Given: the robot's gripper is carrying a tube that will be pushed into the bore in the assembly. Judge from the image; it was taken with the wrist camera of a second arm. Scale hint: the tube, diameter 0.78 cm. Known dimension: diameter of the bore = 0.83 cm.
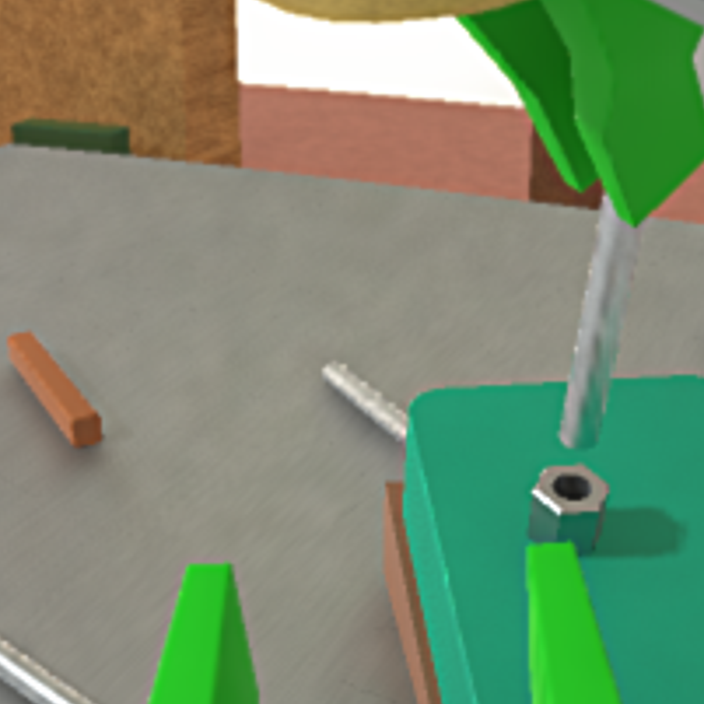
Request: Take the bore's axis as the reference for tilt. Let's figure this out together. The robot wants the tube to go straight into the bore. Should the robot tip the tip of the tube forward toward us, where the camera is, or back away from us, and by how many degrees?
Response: Forward toward us, 4 degrees.
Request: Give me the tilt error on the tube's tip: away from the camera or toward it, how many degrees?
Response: Away from the camera, 4°
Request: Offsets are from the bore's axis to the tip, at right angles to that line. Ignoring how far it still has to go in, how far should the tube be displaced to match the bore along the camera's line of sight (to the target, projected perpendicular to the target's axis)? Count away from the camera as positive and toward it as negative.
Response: +4.7 mm
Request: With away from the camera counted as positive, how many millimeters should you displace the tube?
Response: 4.7 mm
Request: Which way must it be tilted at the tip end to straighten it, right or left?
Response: right
